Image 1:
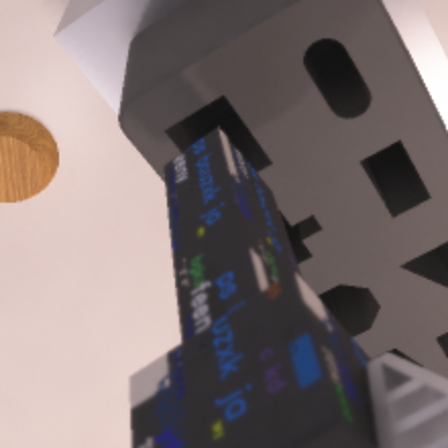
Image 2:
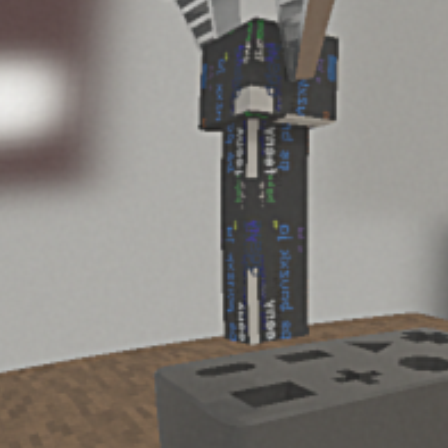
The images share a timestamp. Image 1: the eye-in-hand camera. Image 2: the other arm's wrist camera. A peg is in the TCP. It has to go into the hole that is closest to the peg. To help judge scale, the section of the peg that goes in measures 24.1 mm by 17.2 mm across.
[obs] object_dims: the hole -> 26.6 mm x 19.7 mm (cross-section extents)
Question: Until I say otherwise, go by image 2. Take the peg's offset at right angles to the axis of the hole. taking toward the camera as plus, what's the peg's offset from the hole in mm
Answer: +1.3 mm

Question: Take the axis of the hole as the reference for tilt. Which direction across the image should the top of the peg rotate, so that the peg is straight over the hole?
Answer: Right

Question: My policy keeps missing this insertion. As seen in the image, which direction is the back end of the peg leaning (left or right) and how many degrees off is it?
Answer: Left, 2.1 degrees

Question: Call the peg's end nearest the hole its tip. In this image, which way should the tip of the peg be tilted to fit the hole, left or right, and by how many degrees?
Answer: Left, 2.1 degrees

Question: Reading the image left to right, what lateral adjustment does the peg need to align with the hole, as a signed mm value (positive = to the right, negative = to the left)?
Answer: +2.2 mm

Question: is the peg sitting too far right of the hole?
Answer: no

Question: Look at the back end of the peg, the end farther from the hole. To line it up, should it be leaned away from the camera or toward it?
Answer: Toward it

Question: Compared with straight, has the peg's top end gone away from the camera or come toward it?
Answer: Away

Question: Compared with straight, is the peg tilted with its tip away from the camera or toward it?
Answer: It's tilted with its tip toward the camera.
